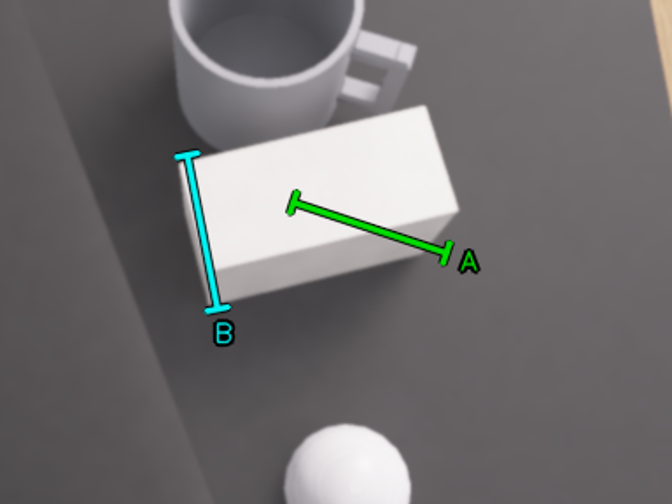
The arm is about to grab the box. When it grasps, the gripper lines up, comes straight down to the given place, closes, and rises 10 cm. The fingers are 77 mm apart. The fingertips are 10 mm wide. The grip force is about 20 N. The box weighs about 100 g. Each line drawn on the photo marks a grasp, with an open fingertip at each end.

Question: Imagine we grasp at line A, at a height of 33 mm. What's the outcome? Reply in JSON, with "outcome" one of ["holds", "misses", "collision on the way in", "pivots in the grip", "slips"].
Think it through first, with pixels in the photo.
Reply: Open fingertips: [293, 202] and [446, 253]
Way in: a finger hits the box at [298, 162].
Answer: {"outcome": "collision on the way in"}
